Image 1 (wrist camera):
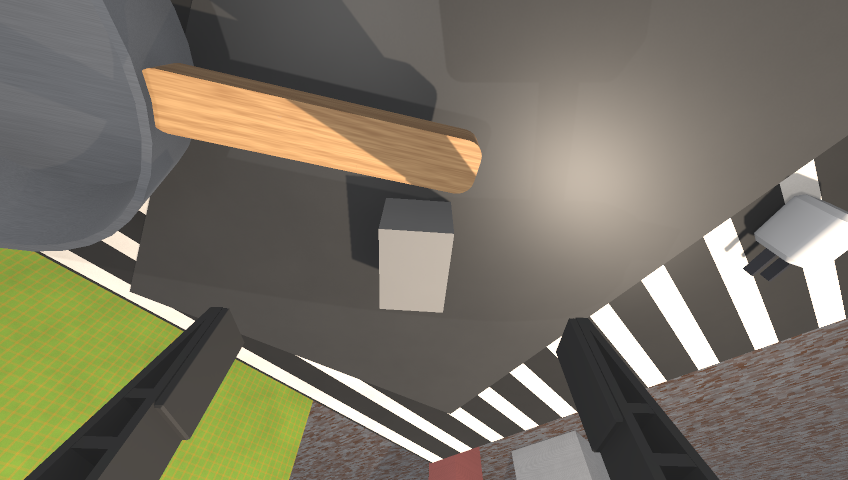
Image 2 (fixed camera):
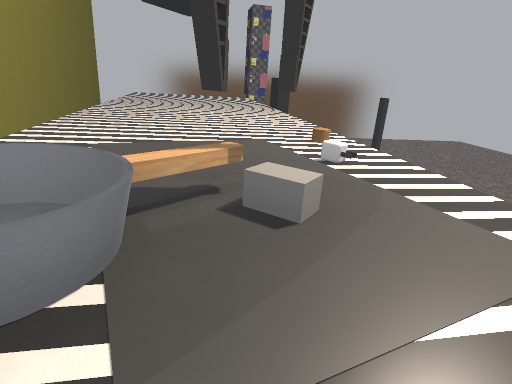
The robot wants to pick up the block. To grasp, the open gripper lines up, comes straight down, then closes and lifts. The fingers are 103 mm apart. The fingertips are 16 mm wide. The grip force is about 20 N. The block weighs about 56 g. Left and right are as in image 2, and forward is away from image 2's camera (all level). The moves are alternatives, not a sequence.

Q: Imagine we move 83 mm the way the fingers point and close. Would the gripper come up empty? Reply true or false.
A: false

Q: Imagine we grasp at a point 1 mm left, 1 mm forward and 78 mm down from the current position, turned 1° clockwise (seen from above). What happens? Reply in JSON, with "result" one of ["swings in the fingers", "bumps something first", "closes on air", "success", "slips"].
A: {"result": "success"}

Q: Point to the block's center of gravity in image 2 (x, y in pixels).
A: (282, 190)
